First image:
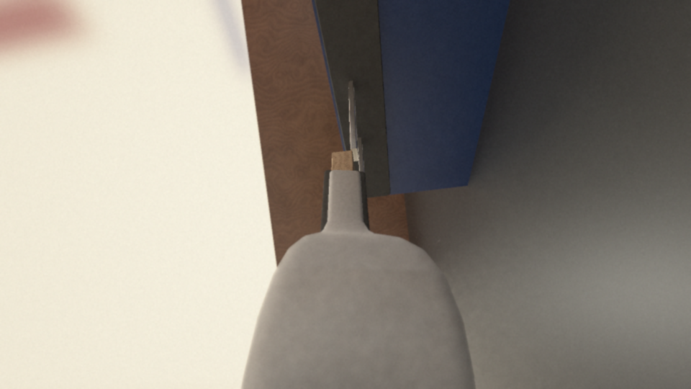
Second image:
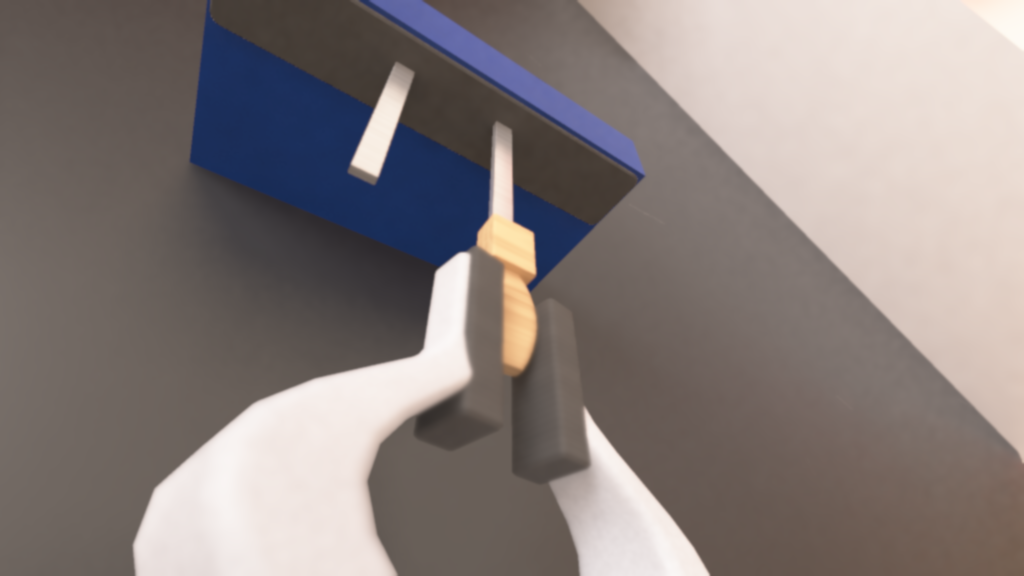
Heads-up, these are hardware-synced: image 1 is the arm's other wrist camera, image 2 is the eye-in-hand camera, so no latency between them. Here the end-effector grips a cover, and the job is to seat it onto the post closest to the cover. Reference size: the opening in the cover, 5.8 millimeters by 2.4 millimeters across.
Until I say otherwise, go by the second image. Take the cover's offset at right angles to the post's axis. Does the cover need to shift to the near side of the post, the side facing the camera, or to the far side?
far

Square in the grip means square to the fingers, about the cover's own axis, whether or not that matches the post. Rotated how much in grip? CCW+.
+11°

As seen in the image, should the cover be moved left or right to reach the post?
Left

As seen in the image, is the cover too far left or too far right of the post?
Too far right

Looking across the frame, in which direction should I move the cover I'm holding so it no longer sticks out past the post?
To the left.
